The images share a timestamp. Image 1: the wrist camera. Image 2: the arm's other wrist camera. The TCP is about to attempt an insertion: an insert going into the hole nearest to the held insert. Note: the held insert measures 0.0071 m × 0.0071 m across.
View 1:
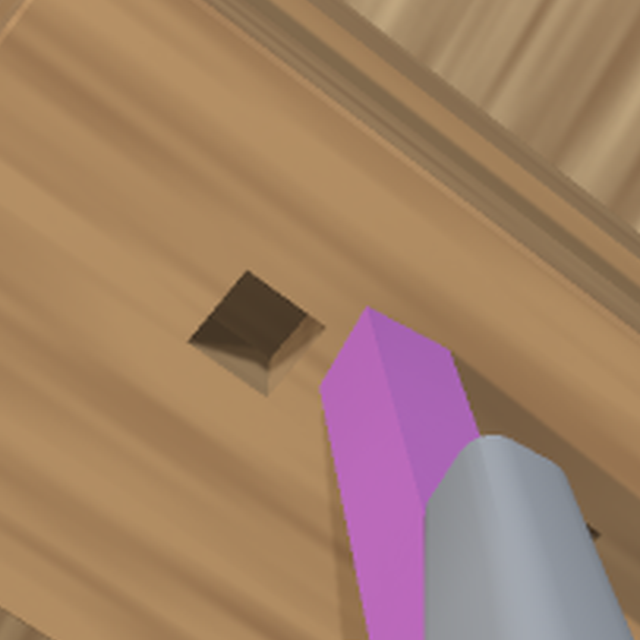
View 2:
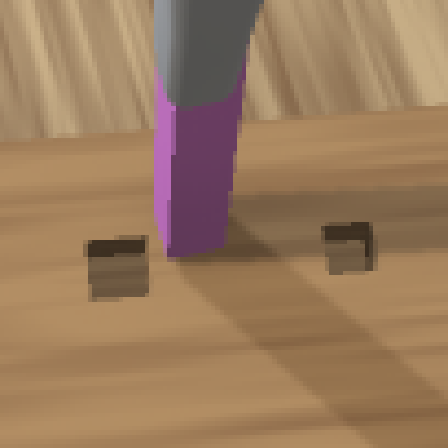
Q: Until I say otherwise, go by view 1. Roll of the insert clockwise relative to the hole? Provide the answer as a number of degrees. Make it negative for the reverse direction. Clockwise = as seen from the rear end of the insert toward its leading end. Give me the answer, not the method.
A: -8

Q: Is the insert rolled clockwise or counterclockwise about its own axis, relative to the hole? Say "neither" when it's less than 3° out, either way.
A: Counterclockwise

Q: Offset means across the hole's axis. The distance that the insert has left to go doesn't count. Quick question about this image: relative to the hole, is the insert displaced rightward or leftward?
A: It's displaced rightward.

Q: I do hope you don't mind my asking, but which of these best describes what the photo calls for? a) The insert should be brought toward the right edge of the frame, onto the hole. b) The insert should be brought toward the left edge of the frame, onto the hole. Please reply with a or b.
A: b

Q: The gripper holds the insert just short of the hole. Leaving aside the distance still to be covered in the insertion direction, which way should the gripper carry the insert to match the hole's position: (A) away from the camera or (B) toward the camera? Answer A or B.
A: B

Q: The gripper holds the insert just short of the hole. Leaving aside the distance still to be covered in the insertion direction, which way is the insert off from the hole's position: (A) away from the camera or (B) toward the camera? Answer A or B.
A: A

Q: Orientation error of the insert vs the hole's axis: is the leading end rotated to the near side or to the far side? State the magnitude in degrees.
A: 7° to the far side

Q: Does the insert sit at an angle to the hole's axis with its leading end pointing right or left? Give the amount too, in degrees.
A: 5° left
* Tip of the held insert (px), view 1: (384, 368)
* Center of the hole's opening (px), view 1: (257, 334)
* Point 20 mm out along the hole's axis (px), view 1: (244, 461)
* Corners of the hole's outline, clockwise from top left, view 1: (246, 269), (327, 327), (267, 397), (187, 341)
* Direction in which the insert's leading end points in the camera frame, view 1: [-0.13, -0.42, 0.90]
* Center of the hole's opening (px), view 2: (118, 268)
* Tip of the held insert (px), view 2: (188, 227)
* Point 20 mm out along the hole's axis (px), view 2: (119, 210)
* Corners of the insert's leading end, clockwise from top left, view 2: (152, 208), (208, 196), (224, 247), (167, 260)
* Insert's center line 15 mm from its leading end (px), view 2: (192, 165)
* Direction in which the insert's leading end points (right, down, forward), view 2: [0.00, 0.56, 0.83]
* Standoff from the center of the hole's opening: 1 mm
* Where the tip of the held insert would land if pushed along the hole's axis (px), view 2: (188, 229)
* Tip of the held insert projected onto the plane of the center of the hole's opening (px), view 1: (384, 364)
